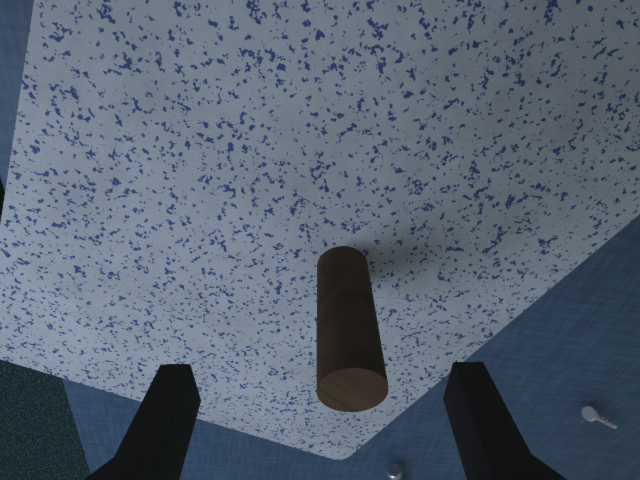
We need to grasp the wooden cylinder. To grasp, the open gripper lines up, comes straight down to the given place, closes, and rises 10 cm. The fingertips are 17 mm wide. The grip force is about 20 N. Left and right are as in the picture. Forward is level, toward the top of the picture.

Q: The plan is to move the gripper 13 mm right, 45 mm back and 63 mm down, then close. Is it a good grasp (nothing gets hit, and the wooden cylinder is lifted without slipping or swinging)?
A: Yes
